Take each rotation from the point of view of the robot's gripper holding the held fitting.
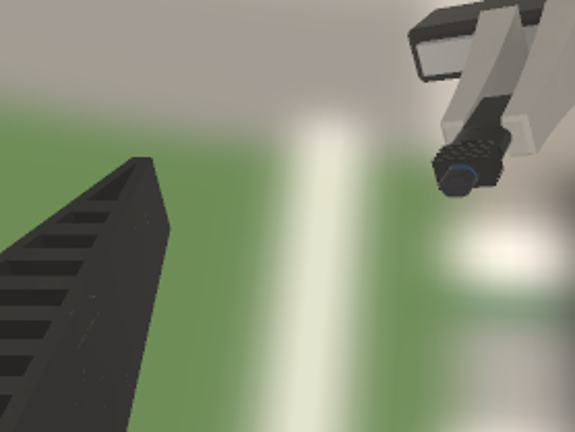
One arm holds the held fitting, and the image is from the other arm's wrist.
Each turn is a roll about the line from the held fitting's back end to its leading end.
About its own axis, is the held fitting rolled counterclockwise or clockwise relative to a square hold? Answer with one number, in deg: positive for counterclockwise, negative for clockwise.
-1.0
